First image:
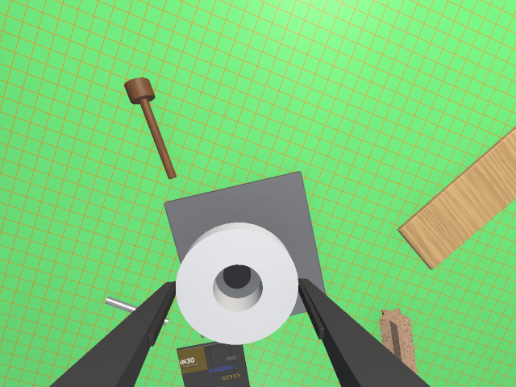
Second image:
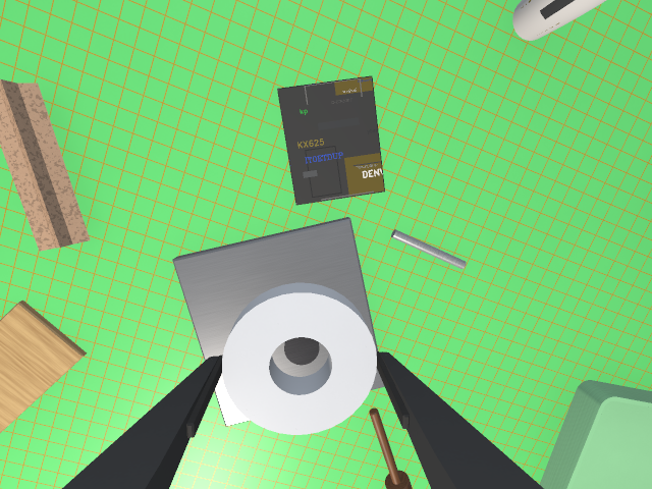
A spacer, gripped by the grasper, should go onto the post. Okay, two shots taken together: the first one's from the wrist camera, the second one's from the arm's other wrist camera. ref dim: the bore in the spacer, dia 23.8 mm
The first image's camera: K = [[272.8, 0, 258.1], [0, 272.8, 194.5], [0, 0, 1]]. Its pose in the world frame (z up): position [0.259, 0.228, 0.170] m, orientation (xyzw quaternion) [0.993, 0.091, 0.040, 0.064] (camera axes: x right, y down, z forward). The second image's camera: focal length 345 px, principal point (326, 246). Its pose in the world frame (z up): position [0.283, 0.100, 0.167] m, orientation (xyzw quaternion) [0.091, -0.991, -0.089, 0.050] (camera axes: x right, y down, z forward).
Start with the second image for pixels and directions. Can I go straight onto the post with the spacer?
Yes. It's lined up and straight, so guide it straight on.
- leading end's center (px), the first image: (238, 276)
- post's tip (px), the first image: (237, 275)
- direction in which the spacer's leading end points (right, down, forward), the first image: [-0.07, -0.14, 0.99]
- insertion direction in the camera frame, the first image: [-0.07, -0.13, 0.99]
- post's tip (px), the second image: (301, 348)
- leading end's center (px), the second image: (300, 350)
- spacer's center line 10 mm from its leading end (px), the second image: (300, 363)
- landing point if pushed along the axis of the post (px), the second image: (300, 348)
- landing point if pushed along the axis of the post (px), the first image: (238, 275)
